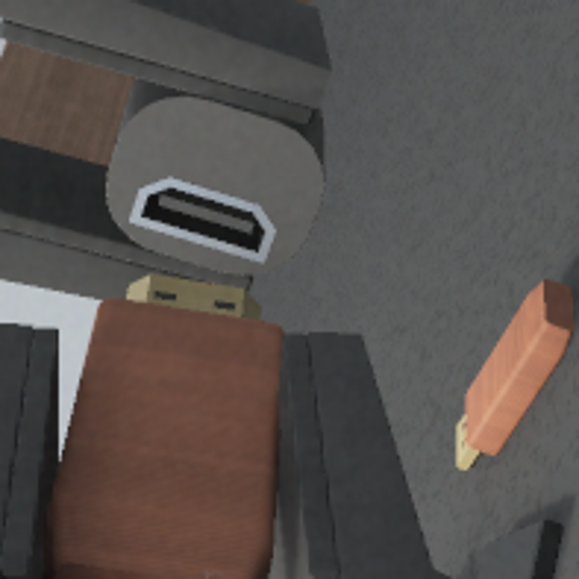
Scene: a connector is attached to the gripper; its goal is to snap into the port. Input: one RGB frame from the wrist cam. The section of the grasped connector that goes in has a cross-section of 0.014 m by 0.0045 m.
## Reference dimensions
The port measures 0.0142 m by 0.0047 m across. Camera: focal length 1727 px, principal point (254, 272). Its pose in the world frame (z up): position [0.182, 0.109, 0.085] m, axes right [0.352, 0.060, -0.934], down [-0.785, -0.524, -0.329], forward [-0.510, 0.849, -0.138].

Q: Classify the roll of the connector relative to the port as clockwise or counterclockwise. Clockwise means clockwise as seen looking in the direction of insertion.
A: Counterclockwise
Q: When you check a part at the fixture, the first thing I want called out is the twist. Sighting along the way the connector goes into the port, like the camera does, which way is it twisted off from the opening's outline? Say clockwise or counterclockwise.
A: counterclockwise
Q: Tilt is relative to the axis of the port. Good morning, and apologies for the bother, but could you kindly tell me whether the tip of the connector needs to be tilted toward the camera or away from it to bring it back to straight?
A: Away
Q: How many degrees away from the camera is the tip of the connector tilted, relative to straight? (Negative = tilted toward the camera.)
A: -2°
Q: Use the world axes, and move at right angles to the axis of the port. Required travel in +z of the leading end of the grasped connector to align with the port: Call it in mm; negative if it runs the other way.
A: 0.0
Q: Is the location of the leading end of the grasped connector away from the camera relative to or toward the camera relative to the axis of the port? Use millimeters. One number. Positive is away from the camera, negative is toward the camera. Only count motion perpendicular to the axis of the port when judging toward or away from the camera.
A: 0.0
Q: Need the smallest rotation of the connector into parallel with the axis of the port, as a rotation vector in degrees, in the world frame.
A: [0, 0, 2]
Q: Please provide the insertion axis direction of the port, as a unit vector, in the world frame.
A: [-0.08, 1.00, 0.00]
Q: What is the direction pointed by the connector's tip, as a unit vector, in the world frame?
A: [-0.05, 1.00, 0.00]
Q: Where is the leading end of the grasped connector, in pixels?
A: (194, 298)
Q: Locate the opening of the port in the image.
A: (205, 217)
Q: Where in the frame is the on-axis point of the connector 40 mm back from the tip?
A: (159, 535)
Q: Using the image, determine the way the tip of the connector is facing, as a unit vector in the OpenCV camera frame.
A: [0.04, -0.49, 0.87]
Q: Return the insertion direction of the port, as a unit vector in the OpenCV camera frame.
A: [0.03, -0.46, 0.89]
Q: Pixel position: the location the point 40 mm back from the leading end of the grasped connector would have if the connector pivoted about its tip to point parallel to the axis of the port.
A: (165, 524)
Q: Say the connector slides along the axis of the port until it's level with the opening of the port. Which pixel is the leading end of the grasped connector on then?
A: (205, 217)
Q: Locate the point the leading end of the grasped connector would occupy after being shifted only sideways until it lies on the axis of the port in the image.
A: (195, 298)
